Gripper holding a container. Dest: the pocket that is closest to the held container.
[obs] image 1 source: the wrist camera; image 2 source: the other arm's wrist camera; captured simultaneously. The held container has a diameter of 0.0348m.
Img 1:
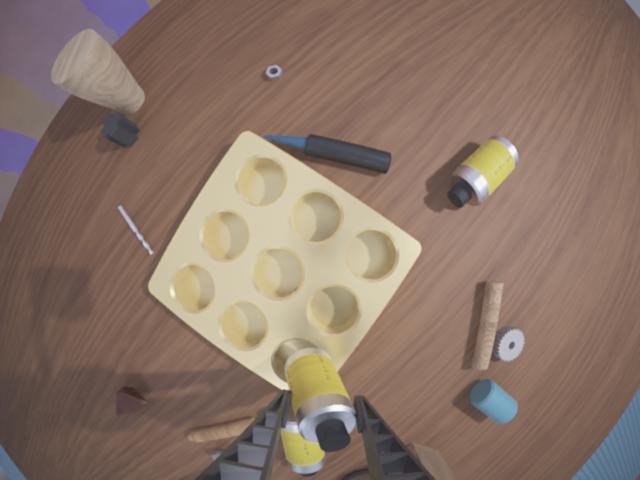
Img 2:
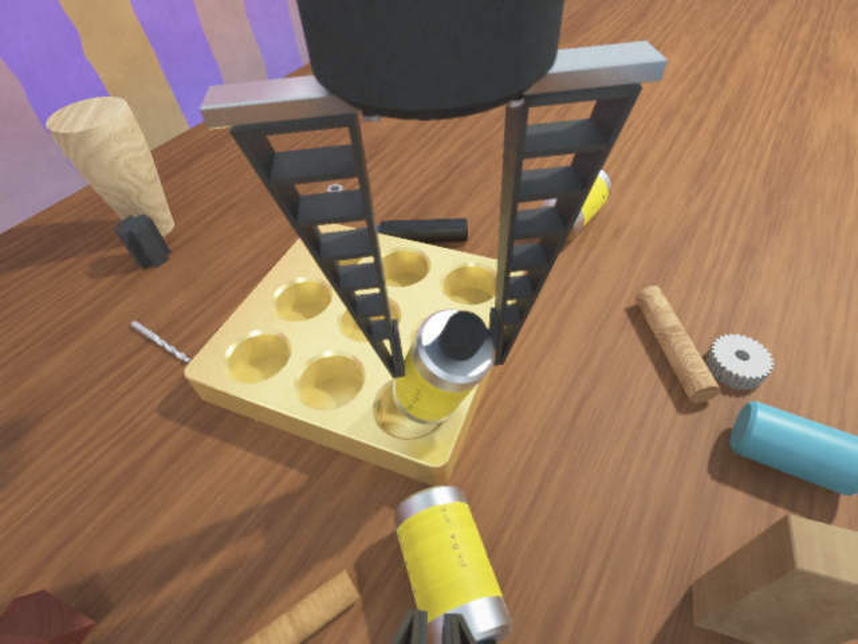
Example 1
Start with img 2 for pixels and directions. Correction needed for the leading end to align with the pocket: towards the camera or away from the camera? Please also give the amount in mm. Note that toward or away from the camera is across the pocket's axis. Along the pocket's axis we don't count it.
towards, 2 mm
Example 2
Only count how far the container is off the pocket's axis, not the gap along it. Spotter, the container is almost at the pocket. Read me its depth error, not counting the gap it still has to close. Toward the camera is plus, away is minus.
-2 mm
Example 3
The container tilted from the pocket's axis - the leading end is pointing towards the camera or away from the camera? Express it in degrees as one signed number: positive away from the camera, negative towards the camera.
+14.2
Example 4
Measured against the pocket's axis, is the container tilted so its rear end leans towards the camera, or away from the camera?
towards
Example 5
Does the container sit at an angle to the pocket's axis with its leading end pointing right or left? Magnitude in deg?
left, 15.2°
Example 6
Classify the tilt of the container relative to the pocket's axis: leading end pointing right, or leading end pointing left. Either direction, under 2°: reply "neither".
left
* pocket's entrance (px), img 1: (297, 362)
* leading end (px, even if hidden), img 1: (308, 365)
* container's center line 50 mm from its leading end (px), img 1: (324, 414)
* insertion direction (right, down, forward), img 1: [0.01, 0.02, 1.00]
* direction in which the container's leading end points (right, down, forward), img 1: [-0.23, -0.24, 0.94]
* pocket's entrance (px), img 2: (410, 405)
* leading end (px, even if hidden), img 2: (424, 393)
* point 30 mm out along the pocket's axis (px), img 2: (404, 372)
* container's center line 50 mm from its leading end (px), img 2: (451, 353)
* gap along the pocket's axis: 7 mm
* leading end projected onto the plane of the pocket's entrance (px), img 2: (425, 400)
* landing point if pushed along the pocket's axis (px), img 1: (308, 361)
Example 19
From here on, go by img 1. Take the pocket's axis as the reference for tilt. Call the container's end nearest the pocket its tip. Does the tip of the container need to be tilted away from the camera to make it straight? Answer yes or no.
yes
